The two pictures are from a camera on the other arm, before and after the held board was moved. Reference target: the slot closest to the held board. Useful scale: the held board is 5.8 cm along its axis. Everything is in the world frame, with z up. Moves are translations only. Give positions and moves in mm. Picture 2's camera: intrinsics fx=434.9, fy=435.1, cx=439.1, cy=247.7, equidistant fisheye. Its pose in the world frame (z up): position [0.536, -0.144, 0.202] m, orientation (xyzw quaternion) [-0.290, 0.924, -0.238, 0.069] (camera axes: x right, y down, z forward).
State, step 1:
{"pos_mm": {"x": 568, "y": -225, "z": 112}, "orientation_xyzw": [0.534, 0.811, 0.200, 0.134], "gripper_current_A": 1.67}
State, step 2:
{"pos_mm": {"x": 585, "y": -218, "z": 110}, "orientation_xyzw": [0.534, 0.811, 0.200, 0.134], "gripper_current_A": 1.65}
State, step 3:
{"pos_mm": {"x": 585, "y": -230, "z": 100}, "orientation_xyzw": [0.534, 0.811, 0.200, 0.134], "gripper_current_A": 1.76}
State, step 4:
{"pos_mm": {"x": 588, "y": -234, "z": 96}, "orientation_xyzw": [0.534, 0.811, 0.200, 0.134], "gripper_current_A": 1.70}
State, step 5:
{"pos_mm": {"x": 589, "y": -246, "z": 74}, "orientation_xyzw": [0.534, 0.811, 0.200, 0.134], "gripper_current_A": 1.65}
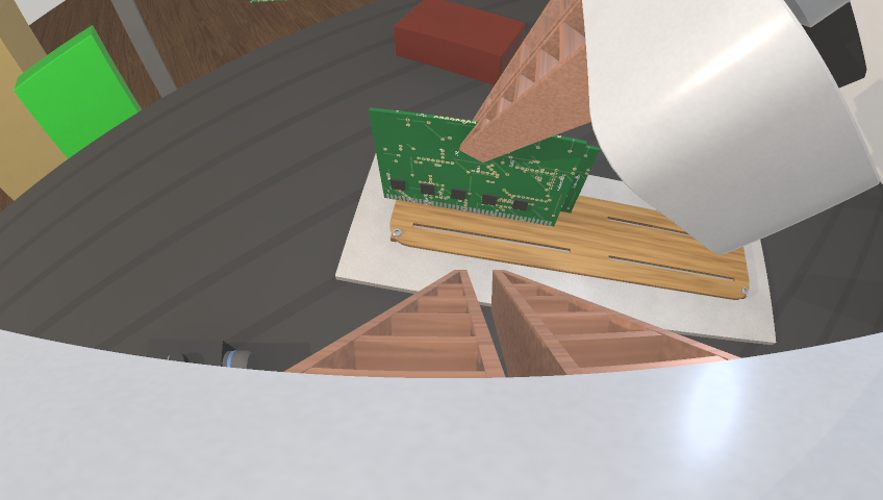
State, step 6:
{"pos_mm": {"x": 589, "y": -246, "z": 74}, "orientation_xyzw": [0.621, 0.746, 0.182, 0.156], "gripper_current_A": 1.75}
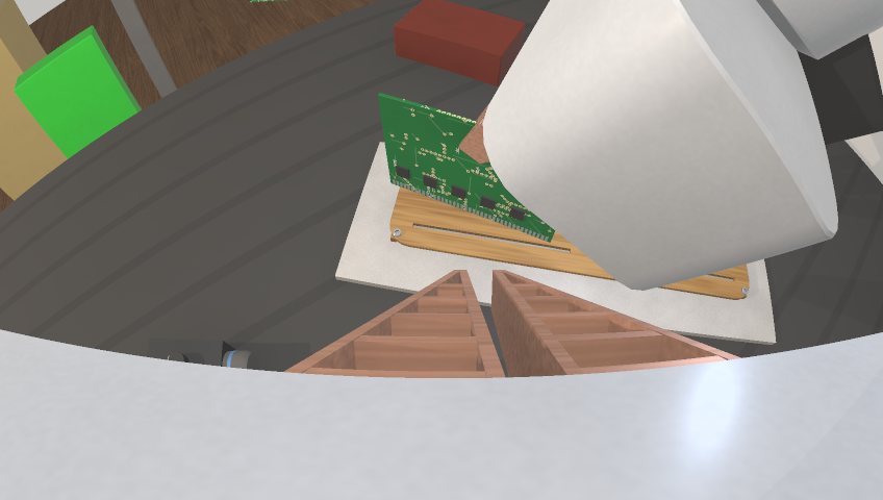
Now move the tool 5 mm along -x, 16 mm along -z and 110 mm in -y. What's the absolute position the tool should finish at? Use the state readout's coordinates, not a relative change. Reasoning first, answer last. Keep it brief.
Now at {"x": 589, "y": -246, "z": 74}
Move by {"x": -5, "y": -110, "z": -16}
x: 589 - 5 = 584
y: -246 - 110 = -356
z: 74 - 16 = 58
=> {"x": 584, "y": -356, "z": 58}
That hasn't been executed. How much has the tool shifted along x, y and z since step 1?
{"x": 21, "y": -21, "z": -38}
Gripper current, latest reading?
1.75 A
